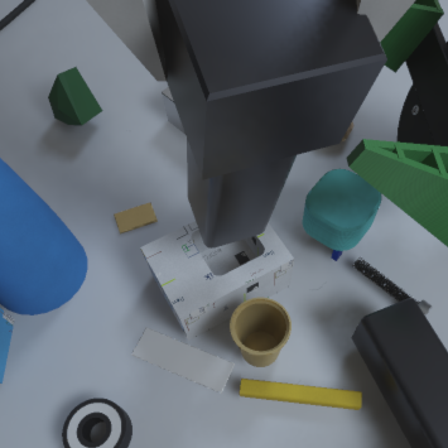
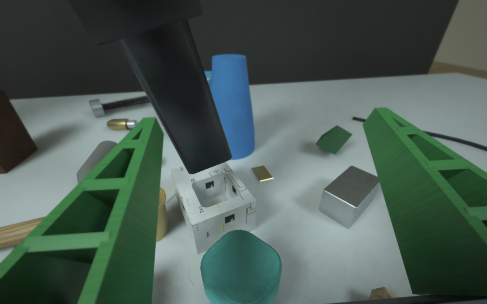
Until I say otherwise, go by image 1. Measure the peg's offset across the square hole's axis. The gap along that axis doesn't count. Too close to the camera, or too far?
Too close.
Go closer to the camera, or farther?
Farther.
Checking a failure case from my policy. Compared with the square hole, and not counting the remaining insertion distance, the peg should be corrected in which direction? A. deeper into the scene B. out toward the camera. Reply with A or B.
A
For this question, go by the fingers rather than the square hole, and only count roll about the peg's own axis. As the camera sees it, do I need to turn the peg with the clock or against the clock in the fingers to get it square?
with
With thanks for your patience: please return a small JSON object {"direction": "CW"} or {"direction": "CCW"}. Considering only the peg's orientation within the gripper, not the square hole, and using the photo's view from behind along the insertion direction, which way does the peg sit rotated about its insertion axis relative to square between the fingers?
{"direction": "CCW"}
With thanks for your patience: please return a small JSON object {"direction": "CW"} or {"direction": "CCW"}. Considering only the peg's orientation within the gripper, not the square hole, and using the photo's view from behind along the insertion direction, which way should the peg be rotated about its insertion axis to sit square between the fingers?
{"direction": "CW"}
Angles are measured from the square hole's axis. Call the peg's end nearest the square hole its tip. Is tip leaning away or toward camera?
away
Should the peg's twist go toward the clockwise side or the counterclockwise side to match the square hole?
counterclockwise
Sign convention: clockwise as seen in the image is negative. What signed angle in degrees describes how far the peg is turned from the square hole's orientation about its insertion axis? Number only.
-9.7
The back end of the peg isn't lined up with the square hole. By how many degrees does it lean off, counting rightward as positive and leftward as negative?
+6.8°
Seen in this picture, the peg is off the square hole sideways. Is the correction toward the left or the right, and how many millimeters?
Toward the left, 1 mm
